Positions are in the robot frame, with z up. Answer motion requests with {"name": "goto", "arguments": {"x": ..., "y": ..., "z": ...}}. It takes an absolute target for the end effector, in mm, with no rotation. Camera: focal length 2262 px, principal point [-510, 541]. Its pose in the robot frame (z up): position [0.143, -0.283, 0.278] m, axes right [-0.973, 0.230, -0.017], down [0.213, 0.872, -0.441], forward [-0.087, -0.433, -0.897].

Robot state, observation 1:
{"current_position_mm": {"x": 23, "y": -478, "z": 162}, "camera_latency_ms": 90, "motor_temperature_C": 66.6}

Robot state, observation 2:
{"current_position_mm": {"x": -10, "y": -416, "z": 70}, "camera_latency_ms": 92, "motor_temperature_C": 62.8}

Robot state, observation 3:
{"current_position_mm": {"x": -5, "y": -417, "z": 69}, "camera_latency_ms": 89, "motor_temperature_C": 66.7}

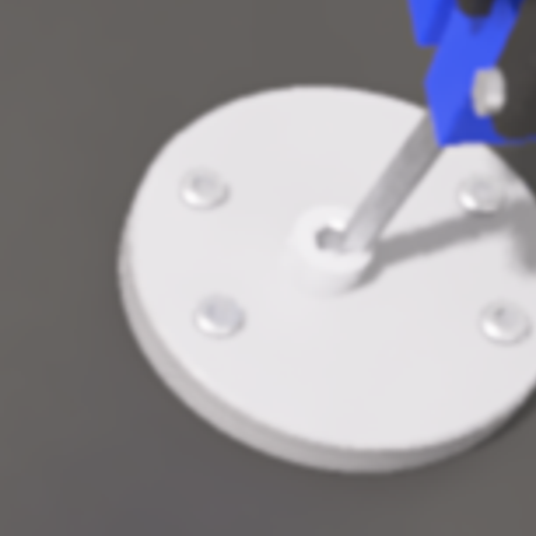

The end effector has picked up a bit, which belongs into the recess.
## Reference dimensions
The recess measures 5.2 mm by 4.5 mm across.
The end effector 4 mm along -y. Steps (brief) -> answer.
Now at {"x": -5, "y": -417, "z": 69}
Move by {"x": 0, "y": -4, "z": 0}
x: -5 + 0 = -5
y: -417 - 4 = -421
z: 69 + 0 = 69
=> {"name": "goto", "arguments": {"x": -5, "y": -421, "z": 69}}
